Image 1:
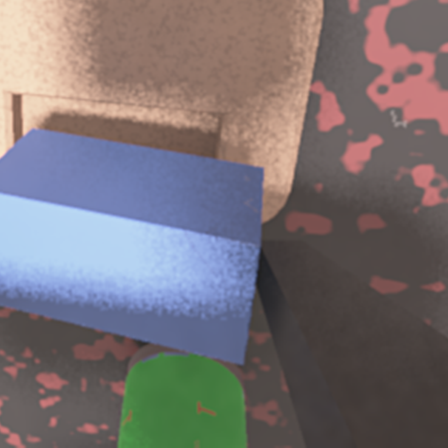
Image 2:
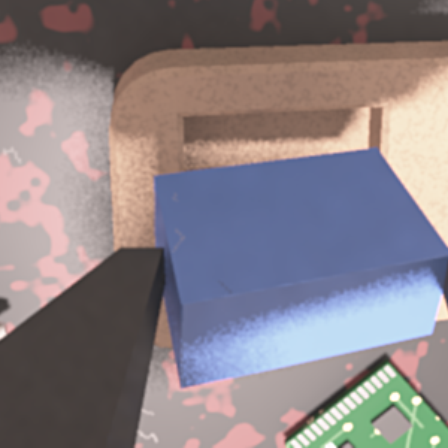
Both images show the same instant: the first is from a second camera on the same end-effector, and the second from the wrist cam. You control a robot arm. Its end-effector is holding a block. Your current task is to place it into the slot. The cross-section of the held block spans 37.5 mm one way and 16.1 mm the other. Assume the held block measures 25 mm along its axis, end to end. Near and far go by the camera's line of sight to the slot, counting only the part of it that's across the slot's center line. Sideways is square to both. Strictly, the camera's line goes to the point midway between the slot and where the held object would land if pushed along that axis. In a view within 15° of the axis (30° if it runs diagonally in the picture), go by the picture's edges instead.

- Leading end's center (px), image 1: [138, 193]
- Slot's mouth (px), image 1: [112, 146]
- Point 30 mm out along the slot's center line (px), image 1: [86, 268]
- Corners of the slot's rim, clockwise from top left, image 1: [9, 96], [223, 118], [214, 195], [12, 171]
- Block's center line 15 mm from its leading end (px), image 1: [118, 236]
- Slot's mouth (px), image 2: [286, 155]
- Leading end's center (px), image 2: [267, 198]
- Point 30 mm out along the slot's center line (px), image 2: [327, 237]
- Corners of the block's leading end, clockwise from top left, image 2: [153, 174], [376, 146], [363, 218], [155, 252]
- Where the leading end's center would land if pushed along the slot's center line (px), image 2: [254, 164]
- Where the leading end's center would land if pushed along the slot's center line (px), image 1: [145, 143]

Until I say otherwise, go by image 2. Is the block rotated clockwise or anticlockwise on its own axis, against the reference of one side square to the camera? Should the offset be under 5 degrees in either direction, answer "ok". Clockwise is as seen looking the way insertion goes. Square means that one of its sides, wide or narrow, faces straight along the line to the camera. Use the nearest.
Clockwise

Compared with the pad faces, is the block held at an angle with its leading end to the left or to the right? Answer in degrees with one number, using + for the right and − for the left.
-16

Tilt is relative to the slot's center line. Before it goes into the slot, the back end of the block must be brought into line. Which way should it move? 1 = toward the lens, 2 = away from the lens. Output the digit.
1

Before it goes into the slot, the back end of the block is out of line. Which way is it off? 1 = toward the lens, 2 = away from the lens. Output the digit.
2

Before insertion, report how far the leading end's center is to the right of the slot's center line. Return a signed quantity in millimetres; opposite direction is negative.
-6.1

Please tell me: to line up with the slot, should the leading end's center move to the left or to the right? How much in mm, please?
6.1 mm right

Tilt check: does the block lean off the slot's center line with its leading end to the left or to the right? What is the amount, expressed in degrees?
1 degree left

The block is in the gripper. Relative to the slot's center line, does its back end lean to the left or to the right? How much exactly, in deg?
1 degree right

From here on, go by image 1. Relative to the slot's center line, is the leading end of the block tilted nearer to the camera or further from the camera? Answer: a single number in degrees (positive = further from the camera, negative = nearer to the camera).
14

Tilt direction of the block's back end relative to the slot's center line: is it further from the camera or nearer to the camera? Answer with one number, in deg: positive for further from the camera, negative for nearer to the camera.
-14

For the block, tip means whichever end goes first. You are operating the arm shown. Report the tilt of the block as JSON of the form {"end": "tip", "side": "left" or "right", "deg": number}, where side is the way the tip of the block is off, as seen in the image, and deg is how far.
{"end": "tip", "side": "right", "deg": 8}

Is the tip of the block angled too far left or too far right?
Too far right
